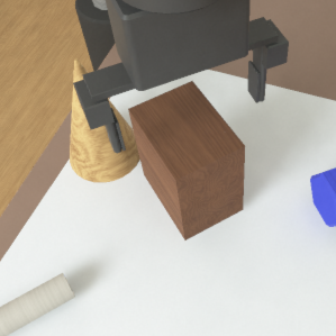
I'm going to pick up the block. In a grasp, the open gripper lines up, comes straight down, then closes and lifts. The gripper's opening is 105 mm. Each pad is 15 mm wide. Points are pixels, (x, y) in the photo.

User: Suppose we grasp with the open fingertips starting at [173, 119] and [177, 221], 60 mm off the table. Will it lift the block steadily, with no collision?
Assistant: No.
